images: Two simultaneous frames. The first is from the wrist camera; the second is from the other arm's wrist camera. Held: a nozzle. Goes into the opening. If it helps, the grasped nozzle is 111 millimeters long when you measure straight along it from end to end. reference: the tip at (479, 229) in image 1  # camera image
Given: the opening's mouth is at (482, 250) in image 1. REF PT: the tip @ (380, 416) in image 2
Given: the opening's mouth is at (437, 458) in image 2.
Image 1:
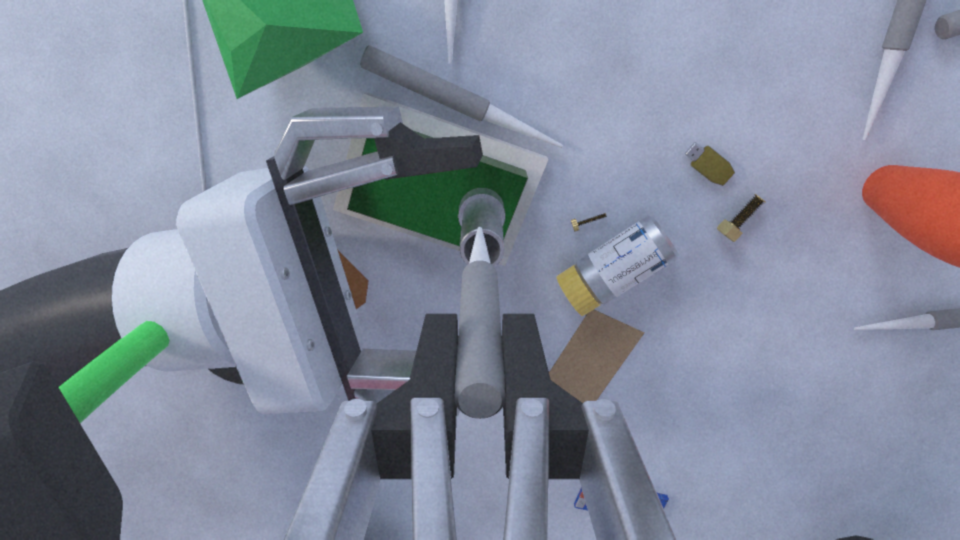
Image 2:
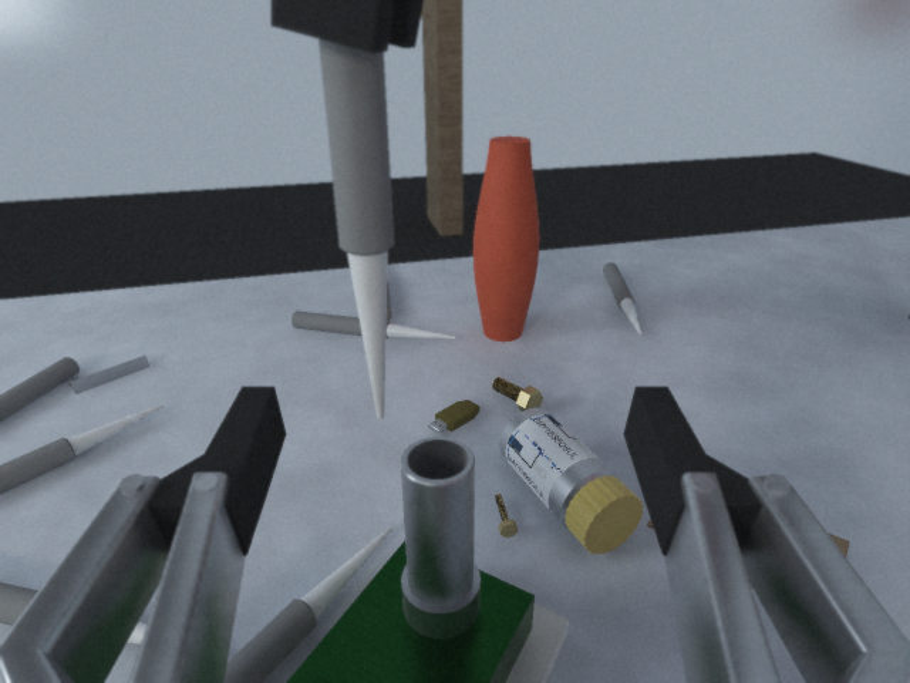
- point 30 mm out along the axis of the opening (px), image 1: (482, 279)
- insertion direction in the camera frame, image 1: [0.00, -0.41, 0.91]
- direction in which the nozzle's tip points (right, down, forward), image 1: [0.00, -0.41, 0.91]
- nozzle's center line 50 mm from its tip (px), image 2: (365, 221)
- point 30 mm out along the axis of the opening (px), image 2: (435, 358)
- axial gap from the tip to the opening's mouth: 12.3 mm
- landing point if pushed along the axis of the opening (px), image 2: (383, 455)
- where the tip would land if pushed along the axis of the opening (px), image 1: (479, 219)
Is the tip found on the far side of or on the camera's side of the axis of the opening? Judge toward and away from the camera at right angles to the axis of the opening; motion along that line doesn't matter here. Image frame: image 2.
far side
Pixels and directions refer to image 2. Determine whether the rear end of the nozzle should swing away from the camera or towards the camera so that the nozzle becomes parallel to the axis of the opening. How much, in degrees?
0°
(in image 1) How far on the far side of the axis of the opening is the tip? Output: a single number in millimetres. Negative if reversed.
-14.1
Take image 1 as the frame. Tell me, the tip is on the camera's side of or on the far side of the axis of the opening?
camera's side
